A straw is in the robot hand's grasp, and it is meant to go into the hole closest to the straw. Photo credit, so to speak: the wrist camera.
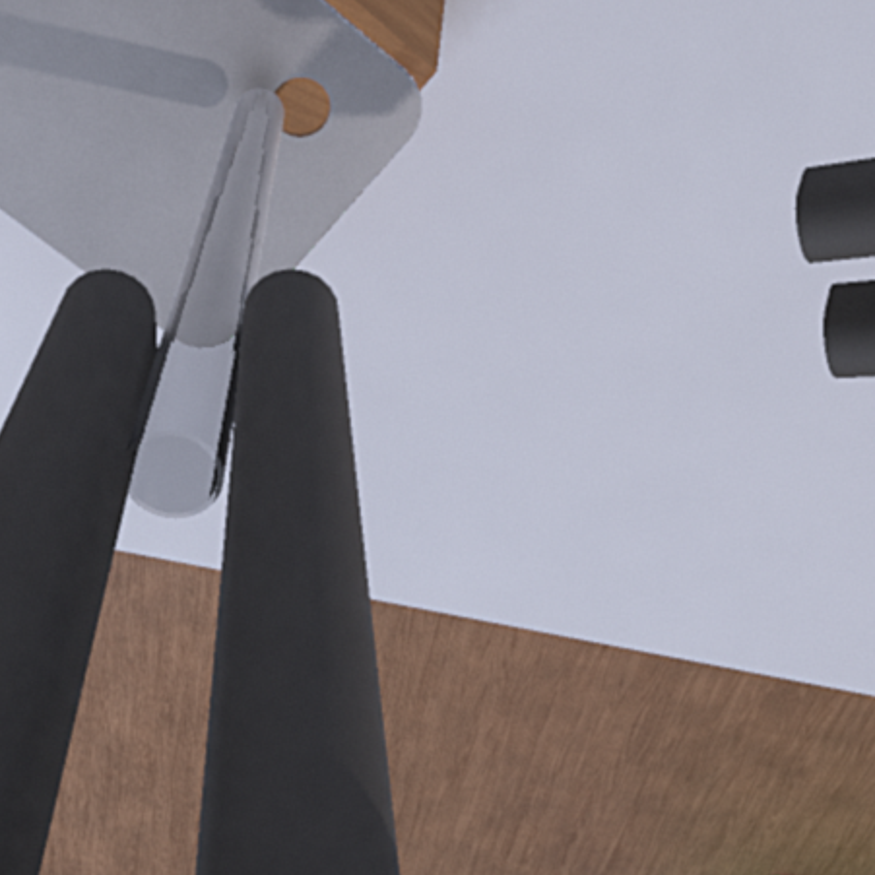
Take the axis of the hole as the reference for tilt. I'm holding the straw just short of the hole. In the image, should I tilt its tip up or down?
Down
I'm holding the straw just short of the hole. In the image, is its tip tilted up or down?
Up
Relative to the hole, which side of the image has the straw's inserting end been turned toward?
Right
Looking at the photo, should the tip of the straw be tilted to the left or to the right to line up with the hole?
To the left.
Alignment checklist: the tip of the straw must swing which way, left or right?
left
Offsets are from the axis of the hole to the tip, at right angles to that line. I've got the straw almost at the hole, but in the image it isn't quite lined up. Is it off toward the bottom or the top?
top
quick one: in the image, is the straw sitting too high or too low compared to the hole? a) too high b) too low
a
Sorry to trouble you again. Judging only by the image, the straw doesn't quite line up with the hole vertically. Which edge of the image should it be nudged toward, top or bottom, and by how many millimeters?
Bottom, 2 mm
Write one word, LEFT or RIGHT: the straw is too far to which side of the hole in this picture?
LEFT
